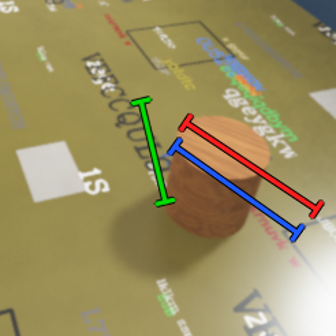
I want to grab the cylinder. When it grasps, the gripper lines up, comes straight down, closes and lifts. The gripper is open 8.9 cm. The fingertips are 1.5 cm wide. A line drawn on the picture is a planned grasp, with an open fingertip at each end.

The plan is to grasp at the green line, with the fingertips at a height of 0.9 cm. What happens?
A finger hits the cylinder on the way in.
